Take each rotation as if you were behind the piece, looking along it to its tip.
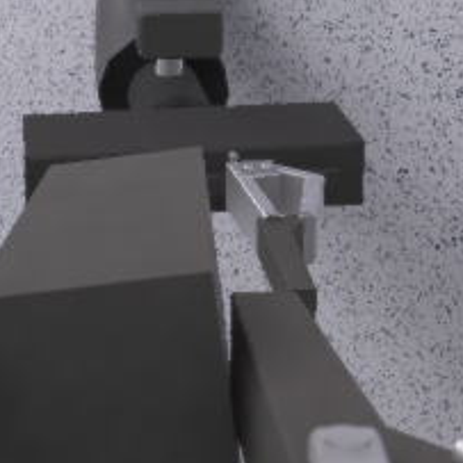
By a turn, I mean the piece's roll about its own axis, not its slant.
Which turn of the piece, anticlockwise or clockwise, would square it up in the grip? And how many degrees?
Clockwise, 8 deg

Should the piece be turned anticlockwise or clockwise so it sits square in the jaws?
Clockwise
